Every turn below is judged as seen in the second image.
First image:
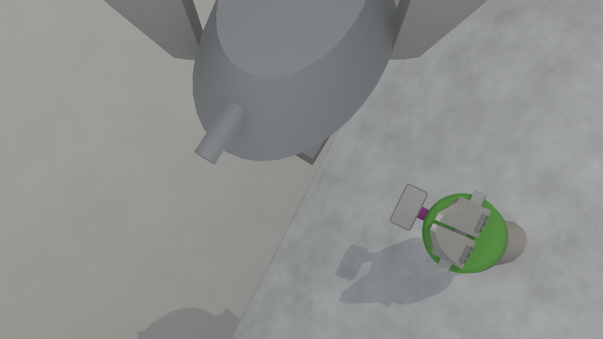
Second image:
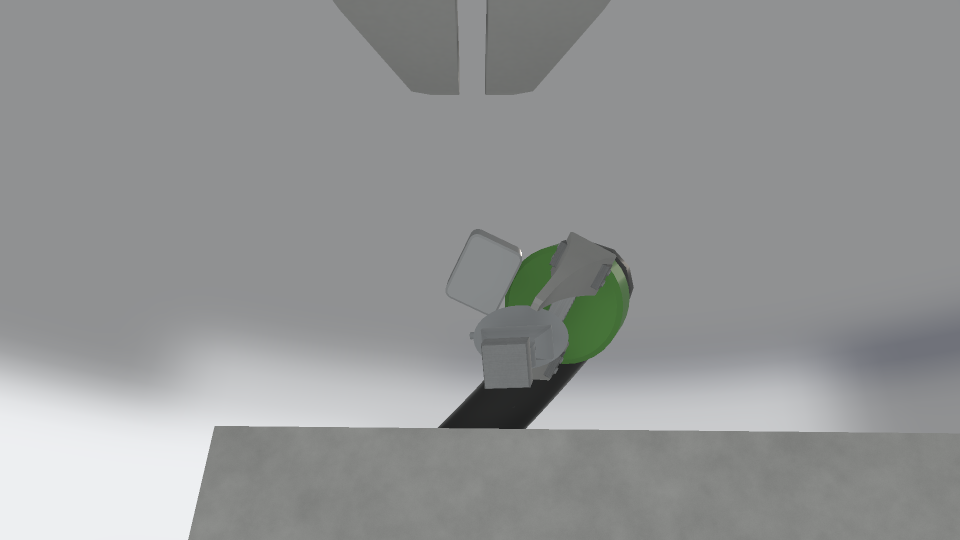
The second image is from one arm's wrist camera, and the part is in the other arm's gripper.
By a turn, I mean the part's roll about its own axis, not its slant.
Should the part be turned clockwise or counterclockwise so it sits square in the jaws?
Clockwise
